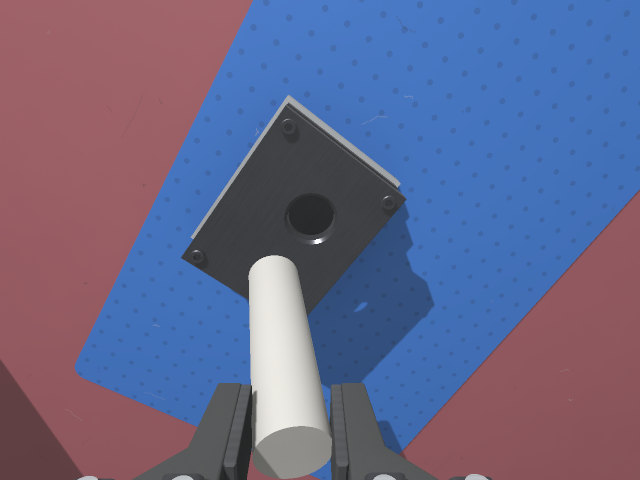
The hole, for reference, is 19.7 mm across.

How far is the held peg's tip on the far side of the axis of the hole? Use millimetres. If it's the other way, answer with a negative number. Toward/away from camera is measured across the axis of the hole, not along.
11.5

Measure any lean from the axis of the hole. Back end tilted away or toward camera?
away

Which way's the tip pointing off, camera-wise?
Toward the camera.

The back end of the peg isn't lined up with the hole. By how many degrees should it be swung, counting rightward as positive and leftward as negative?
-9°

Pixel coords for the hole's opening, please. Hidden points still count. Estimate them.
(311, 219)

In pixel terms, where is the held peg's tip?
(273, 276)

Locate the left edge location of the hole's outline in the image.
(287, 216)

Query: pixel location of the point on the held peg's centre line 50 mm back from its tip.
(286, 390)

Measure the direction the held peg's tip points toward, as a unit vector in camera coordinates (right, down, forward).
[-0.16, -0.48, 0.86]

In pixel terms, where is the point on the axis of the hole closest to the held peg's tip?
(311, 249)

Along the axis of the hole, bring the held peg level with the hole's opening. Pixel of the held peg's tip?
(280, 242)
